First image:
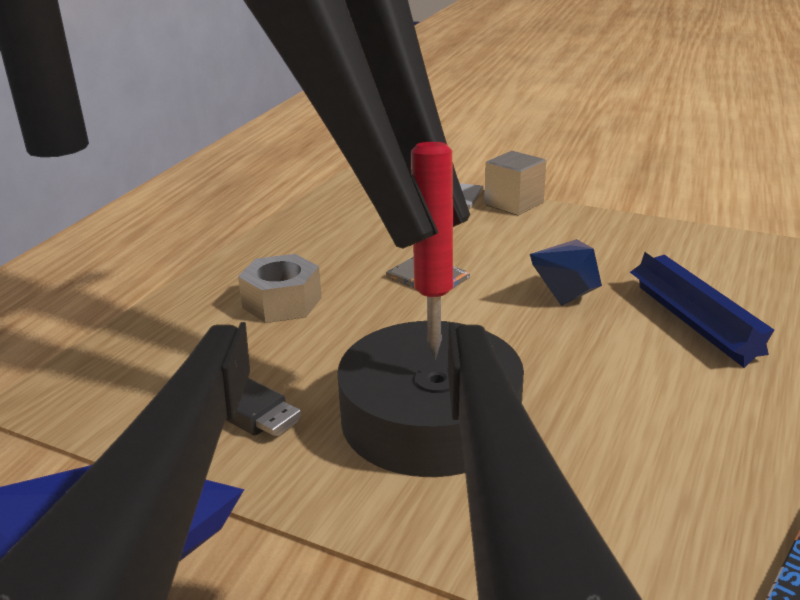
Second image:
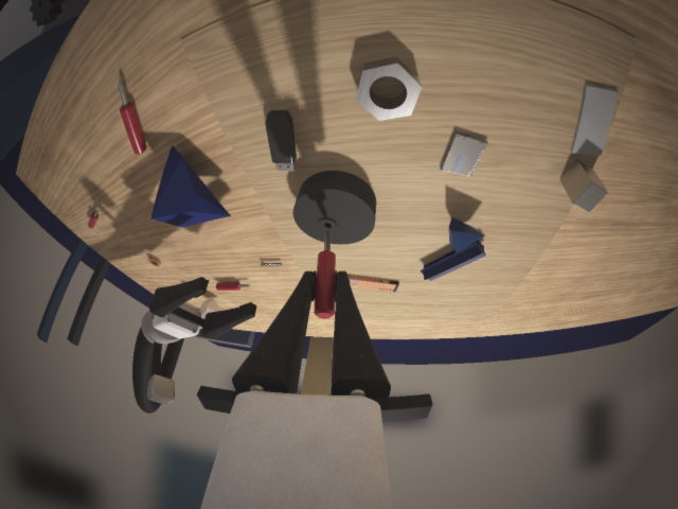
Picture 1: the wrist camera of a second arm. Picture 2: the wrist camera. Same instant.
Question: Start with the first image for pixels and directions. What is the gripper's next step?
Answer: Tilt the gripped pin's rear end 9 deg to the near side, pivoting on its tip. Shift the gripped pin 0.8 mm right and 2.3 mm to the near side. Then guide it straight in.
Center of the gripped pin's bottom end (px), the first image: (434, 359)
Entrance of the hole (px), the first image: (437, 377)
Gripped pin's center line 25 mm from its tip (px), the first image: (433, 291)
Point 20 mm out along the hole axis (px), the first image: (436, 328)
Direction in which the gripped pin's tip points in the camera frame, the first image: [0.03, 0.94, 0.35]
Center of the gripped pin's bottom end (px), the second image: (328, 229)
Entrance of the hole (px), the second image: (327, 225)
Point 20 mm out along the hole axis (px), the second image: (323, 245)
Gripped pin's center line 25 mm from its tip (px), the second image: (326, 254)
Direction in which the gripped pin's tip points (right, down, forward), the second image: [0.00, -0.79, 0.61]
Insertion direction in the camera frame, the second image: [0.12, -0.84, 0.53]
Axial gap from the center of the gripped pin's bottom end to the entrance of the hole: 5.9 mm
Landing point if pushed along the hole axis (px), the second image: (329, 224)
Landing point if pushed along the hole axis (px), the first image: (434, 373)
